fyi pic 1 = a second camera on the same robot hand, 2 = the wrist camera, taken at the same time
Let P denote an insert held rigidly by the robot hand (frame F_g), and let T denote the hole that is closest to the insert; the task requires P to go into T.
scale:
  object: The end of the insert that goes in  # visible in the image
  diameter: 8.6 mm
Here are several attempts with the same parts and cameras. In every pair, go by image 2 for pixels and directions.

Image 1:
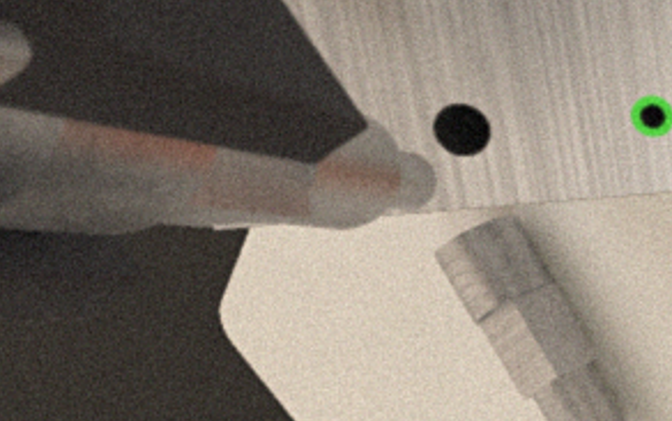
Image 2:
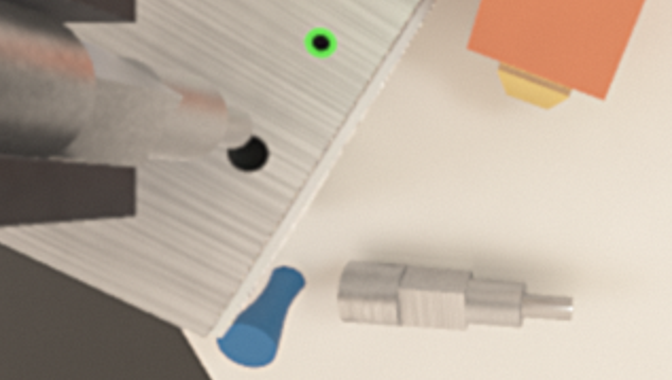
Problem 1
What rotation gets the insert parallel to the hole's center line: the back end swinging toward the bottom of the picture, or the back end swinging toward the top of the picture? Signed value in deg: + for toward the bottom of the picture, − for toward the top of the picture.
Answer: 2
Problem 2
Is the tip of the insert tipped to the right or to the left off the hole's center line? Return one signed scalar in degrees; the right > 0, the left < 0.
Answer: 22
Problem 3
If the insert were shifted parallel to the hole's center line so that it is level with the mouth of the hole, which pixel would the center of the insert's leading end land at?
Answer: x=251, y=138

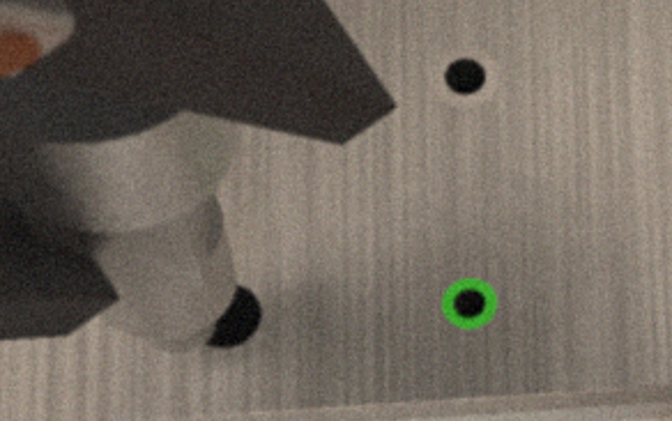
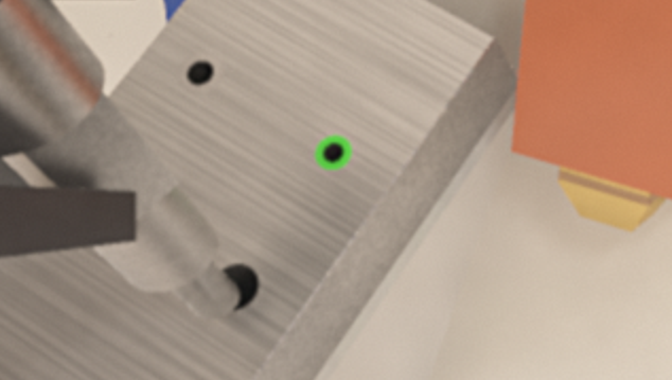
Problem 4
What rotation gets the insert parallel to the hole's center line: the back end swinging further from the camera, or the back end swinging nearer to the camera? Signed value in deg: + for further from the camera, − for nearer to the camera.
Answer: -7
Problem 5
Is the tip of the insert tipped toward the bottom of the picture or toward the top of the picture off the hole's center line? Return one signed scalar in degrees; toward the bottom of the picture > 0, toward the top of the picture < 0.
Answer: 18
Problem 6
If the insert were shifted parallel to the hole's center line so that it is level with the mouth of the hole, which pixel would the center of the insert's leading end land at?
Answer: x=233, y=306

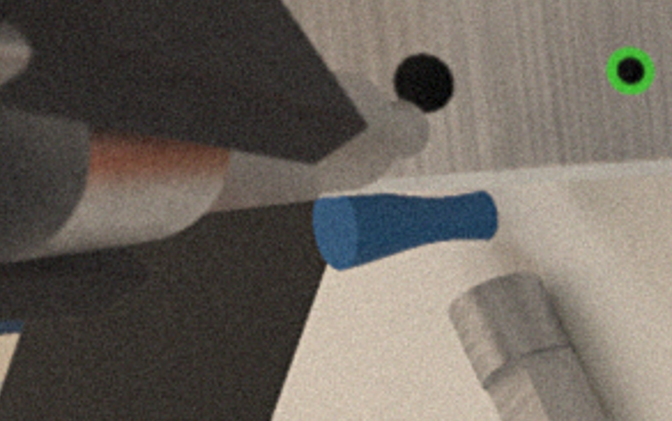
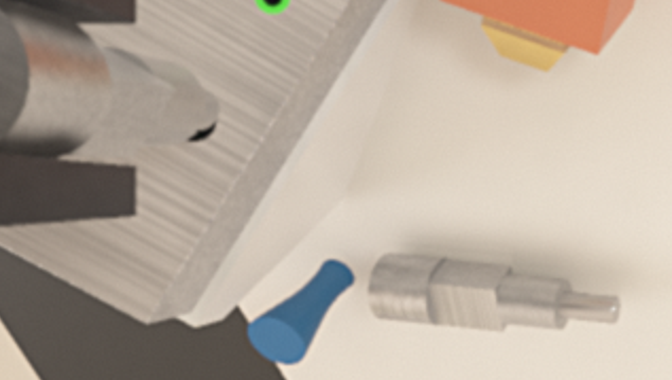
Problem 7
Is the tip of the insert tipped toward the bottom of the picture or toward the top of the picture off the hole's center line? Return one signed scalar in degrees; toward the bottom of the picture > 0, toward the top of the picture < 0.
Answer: -3
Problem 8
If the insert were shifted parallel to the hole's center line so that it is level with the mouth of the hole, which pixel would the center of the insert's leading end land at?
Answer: x=239, y=120

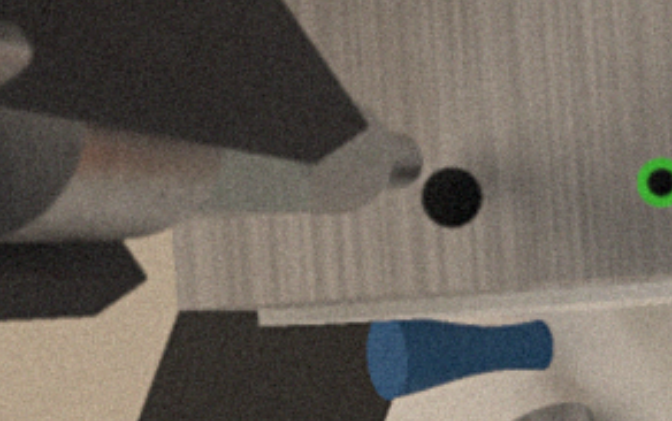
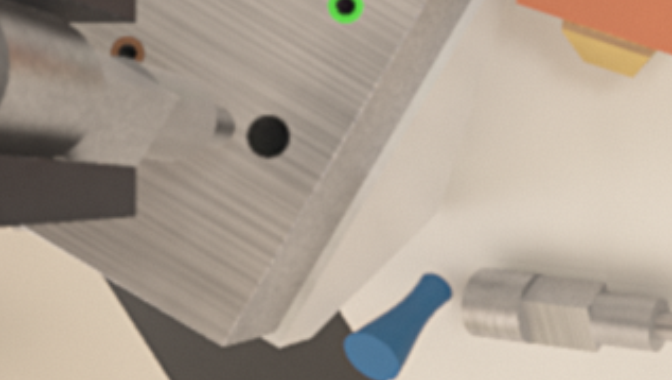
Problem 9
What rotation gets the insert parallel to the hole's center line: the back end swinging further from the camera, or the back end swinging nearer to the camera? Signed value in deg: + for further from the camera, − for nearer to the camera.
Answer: 4
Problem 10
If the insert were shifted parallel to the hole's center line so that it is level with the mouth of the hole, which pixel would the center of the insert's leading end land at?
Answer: x=247, y=132

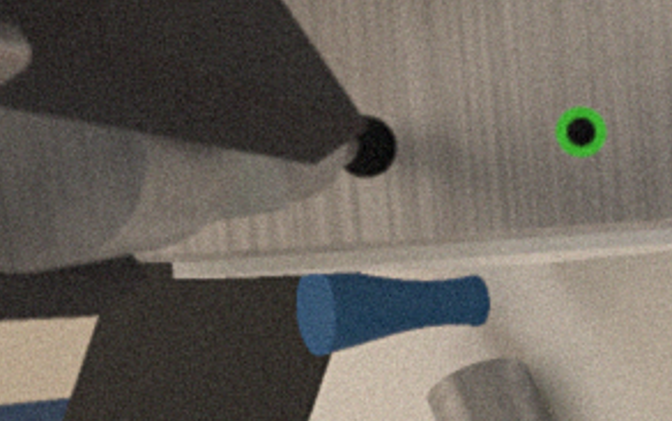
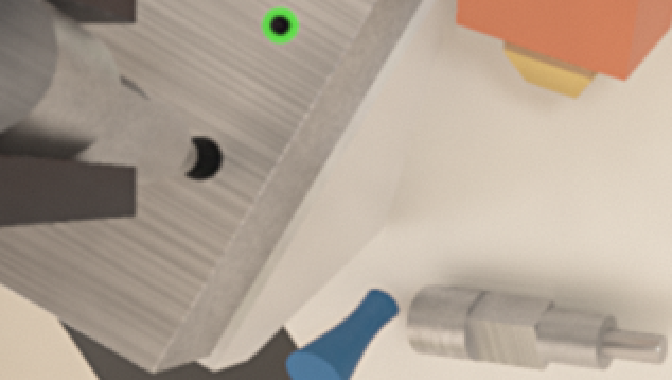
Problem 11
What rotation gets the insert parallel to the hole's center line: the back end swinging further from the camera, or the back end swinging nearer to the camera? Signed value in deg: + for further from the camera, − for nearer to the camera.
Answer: 10
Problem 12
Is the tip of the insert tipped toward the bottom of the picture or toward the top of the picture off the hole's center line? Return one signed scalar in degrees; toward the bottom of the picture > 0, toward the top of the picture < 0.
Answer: 7
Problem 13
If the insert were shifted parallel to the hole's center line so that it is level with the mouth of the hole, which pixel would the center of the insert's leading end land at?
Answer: x=200, y=158
